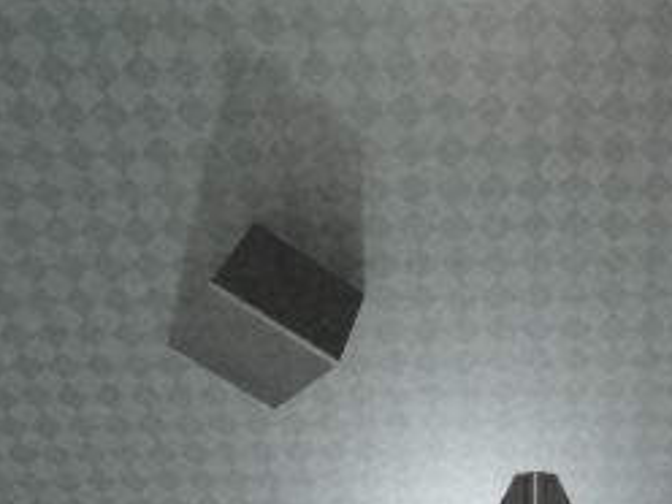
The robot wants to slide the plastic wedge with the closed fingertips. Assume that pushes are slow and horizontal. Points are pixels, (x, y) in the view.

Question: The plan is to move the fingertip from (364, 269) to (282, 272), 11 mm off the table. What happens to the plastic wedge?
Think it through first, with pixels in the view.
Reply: In the view, it goes mostly left.
The center of mass is at (267, 322). Projected to the push's height, it's at (270, 317).
The push's line passes above the center of mass.
Pushing left, above the center of mass, turns it counterclockwise.
Answer: It slides, and turns counterclockwise by about 20° (seen from above).
